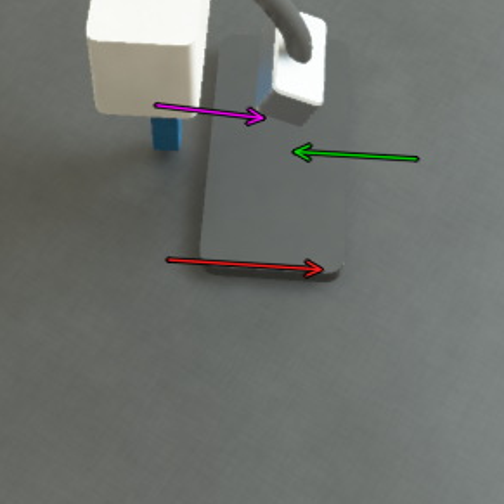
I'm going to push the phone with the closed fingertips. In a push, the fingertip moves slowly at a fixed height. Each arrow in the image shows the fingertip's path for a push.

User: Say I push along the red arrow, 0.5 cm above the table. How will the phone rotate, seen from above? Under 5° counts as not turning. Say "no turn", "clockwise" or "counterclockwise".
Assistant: counterclockwise
